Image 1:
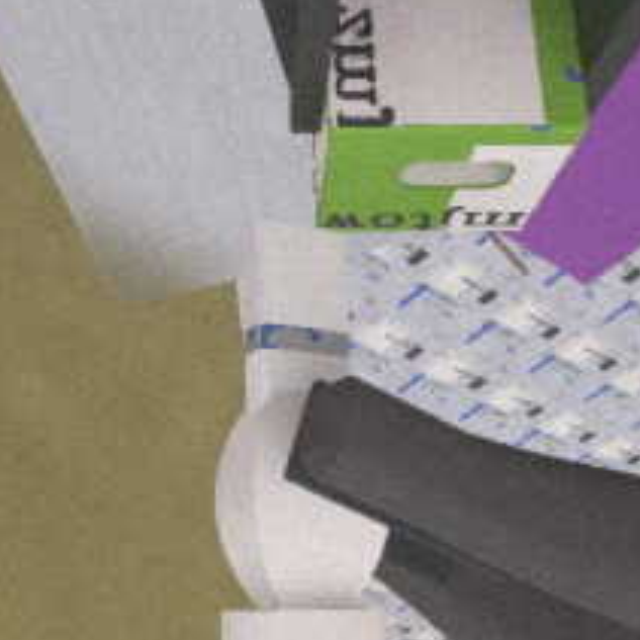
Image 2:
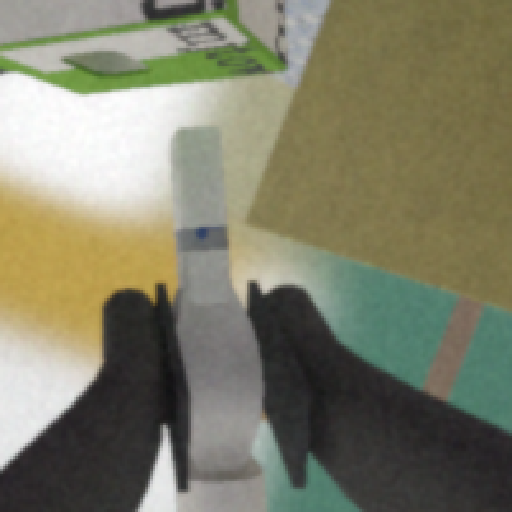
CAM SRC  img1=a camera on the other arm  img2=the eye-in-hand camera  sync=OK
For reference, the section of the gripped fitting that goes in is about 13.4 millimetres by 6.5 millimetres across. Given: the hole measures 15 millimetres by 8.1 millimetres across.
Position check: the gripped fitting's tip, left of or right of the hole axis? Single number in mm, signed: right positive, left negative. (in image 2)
11.0
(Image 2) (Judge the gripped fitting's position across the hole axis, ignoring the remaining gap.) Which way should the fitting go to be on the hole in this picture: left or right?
left
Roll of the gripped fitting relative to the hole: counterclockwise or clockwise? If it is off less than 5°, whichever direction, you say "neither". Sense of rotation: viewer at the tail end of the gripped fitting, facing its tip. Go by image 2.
clockwise
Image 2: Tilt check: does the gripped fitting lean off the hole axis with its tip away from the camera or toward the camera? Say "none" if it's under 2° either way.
none
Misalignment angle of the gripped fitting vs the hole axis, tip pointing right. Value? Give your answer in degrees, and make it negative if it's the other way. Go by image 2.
-1
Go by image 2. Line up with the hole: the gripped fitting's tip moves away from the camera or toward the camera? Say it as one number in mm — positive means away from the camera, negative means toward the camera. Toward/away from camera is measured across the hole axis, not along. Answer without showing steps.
-18.8
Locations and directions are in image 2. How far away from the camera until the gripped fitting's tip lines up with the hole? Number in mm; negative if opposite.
-18.8
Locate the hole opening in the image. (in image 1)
(456, 175)
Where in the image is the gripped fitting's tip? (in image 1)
(295, 234)
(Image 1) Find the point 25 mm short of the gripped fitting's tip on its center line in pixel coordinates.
(299, 419)
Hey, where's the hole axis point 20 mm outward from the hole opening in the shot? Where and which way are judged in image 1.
(470, 319)
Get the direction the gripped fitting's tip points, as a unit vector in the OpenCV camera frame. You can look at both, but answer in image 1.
[-0.01, -0.95, 0.32]
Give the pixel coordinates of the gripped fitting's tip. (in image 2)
(193, 133)
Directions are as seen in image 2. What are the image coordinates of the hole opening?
(108, 65)
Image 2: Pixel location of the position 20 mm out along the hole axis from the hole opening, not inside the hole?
(115, 226)
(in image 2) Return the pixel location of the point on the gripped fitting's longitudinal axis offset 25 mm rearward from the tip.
(205, 305)
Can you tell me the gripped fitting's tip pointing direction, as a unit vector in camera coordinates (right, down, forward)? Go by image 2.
[-0.06, -1.00, 0.05]
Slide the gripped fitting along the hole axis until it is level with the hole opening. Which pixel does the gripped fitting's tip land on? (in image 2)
(191, 89)
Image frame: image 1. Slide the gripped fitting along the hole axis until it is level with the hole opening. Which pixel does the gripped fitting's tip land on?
(293, 190)
